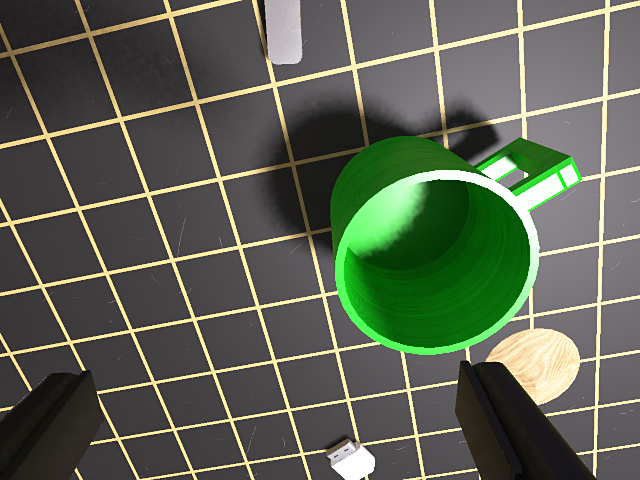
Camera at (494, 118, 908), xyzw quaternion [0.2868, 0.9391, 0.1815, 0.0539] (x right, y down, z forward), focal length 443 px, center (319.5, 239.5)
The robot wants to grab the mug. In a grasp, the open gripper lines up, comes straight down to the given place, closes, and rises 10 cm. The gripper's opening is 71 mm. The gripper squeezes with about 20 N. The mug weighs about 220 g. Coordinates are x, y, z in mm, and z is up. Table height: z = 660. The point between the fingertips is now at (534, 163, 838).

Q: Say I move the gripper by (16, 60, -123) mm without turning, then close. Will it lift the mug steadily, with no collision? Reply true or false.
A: false

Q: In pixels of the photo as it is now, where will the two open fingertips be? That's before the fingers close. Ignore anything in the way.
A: (272, 318) and (412, 314)

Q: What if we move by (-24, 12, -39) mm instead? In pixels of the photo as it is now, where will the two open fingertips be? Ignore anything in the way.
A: (258, 286) and (514, 279)
